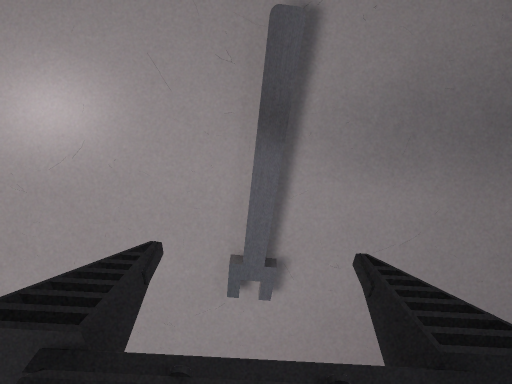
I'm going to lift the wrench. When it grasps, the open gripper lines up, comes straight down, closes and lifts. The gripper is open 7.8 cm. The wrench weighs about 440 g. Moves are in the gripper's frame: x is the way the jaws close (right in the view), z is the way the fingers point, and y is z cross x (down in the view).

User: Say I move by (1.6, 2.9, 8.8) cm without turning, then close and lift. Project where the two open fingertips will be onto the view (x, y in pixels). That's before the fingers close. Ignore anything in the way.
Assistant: (227, 200) and (328, 206)

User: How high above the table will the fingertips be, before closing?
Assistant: 0.6 cm

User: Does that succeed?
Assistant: Yes.

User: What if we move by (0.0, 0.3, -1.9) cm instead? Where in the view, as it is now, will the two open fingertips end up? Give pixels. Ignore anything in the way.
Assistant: (145, 292) and (369, 304)

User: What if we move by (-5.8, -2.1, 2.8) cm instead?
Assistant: (54, 164) and (222, 174)
